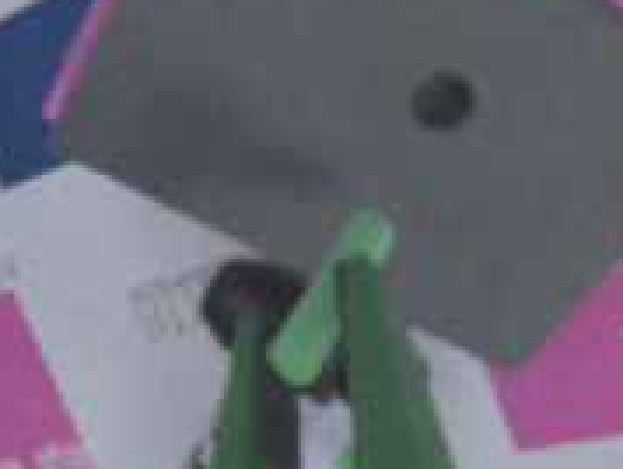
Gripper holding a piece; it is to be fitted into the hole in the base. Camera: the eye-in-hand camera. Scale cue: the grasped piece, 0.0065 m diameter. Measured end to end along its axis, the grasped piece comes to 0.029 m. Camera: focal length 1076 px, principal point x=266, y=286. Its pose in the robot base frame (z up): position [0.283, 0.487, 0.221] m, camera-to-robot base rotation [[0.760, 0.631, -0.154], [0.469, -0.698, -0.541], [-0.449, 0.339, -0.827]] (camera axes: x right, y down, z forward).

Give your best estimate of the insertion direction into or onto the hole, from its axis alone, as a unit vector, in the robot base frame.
[-0.43, 0.00, -0.90]
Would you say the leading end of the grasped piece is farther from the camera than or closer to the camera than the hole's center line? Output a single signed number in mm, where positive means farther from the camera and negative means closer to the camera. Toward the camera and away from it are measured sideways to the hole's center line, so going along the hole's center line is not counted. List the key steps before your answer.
Tip at x=371, y=229, hole at x=441, y=103
Gap along the axis ≈ 11.1 mm
Pushed straight in, it lands at x=371, y=190
Its miss has a component of 81.9 px farther from the camera
Scale that way ≈ 6.07 px/mm
Offset = 81.9 / 6.07 = 13.5 mm
Answer: 13.5
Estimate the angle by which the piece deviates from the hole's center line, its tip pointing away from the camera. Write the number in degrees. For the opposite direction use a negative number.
-6
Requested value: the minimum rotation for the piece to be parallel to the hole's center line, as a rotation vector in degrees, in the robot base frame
[-15, 14, 7]
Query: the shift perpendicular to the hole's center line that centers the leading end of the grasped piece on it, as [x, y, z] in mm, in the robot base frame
[0.9, 17.2, -0.5]
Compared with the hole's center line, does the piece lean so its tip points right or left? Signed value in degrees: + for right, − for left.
21
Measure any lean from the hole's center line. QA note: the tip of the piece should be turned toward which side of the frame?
Left
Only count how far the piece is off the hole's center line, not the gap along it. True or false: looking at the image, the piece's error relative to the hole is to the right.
False
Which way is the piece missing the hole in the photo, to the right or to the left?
It's missing it to the left.
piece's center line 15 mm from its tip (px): x=331, y=296
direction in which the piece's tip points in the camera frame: [0.42, -0.63, 0.65]
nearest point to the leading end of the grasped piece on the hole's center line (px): x=446, y=139
